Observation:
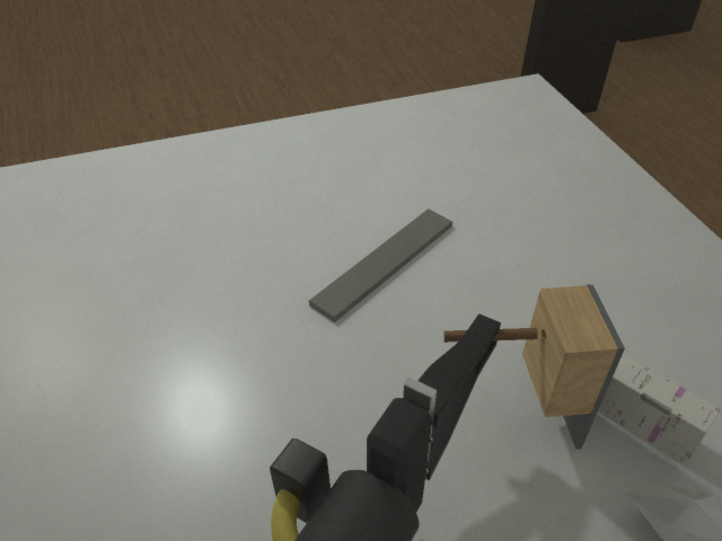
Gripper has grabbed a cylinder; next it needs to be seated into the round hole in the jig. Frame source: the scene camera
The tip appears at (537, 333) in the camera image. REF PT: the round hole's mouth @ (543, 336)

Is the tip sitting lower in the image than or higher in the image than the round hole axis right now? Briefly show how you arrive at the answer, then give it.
Tip at (537, 333), round hole at (543, 336)
Gap along the axis ≈ 3.4 mm
Pushed straight in, it lands at (542, 333)
Its miss has a component of 3.7 px toward the top of the picture
Scale that way ≈ 1.52 px/mm
Offset = 3.7 / 1.52 = 2.4 mm
Answer: Higher
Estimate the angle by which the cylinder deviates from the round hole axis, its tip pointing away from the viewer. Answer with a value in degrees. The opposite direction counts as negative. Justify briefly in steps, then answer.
If it were straight, the cylinder would be seen about 71° from end-on
It's seen about 85° from end-on
Its rear end leans 85 - 71 = 14° away from the viewer, so its tip points toward the viewer
Answer: -14
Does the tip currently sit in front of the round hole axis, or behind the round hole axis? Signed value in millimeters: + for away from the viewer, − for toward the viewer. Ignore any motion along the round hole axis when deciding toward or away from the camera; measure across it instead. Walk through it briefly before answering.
Tip at (537, 333), round hole at (543, 336)
Gap along the axis ≈ 3.4 mm
Pushed straight in, it lands at (542, 333)
Its miss has a component of 1.2 px away from the viewer
Scale that way ≈ 0.52 px/mm
Offset = 1.2 / 0.52 = 2.3 mm
Answer: 2.3
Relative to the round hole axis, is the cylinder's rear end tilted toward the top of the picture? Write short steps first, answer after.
Tip at (537, 333)
50 mm back along its center line: (461, 336)
If it were straight, that would be at (463, 339)
The difference has a component of 3.5 px toward the top of the picture
At about 1.51 px/mm, that's 3.5 / 1.51 = 2.3 mm
Its rear end leans asin(2.3 / 50) = 3° that way, so its tip points toward the bottom of the picture
Answer: Yes
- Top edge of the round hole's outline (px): (542, 329)
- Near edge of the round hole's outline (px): (546, 336)
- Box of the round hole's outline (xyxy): [541, 329, 546, 343]
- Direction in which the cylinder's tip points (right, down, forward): [0.99, -0.05, -0.15]
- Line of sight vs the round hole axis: 70°
